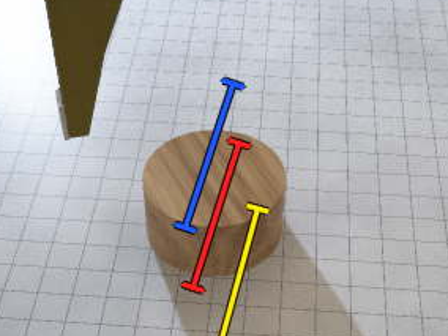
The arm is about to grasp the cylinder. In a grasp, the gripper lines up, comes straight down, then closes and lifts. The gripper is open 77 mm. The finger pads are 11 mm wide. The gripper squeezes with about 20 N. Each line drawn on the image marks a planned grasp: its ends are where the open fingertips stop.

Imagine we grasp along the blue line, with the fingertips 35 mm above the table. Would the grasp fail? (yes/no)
yes
